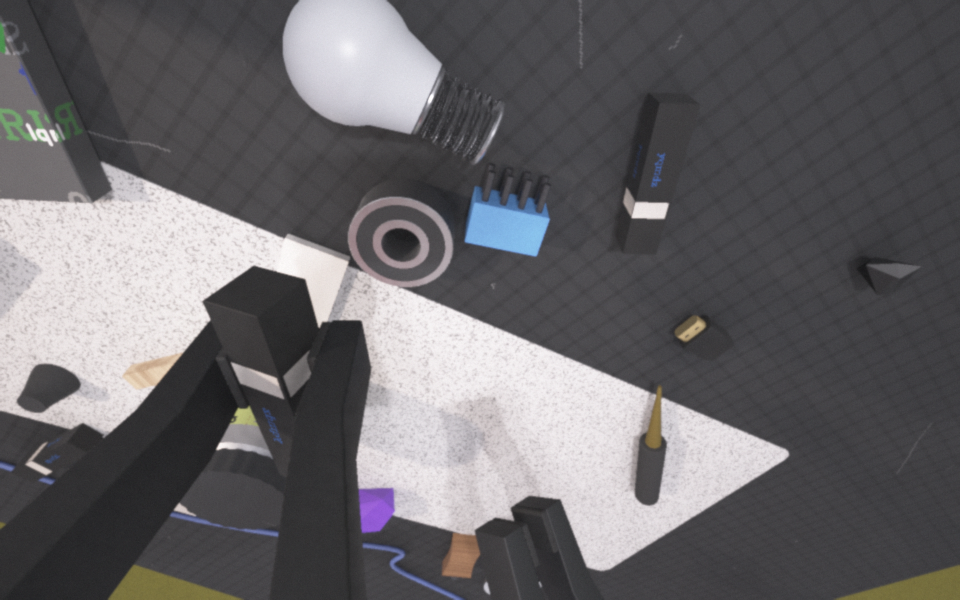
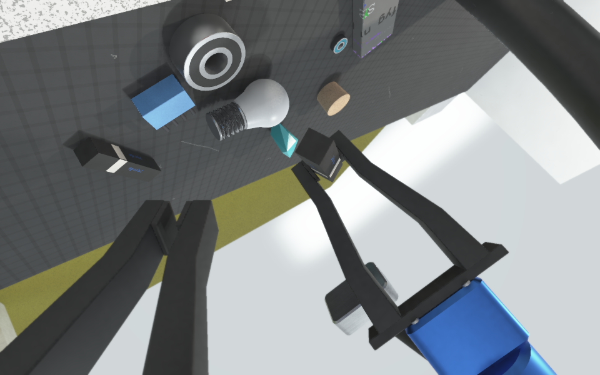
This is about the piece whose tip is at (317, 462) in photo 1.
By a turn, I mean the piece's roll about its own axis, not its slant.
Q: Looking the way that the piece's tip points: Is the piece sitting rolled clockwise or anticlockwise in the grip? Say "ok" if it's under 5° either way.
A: Clockwise
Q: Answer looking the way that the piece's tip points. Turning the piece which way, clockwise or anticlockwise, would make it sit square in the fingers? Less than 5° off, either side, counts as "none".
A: Anticlockwise
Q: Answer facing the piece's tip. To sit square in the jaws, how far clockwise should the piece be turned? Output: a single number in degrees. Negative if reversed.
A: 22
